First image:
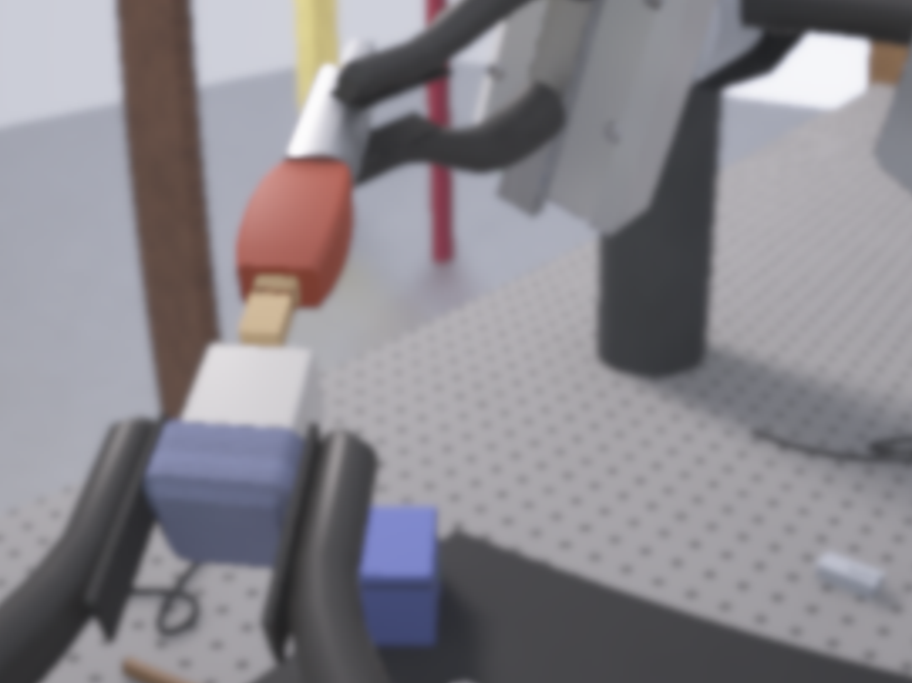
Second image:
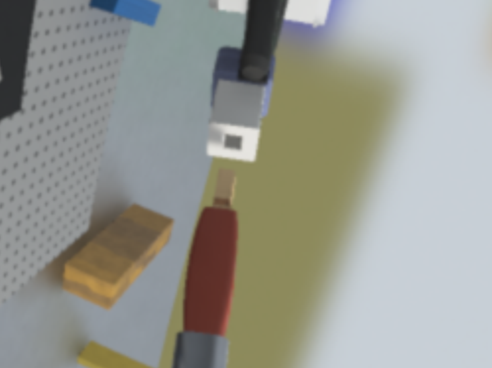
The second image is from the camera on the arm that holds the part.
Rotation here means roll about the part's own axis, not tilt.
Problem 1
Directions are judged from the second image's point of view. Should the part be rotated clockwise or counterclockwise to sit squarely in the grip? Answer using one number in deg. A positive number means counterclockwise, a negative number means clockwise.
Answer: 13
